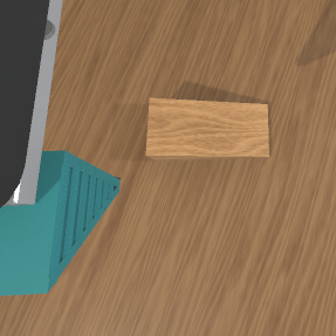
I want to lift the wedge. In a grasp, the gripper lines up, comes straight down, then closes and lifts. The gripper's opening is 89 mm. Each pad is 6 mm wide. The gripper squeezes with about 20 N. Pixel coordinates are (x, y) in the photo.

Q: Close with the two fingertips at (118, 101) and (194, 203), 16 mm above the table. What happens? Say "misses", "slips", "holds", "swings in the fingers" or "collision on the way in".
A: slips
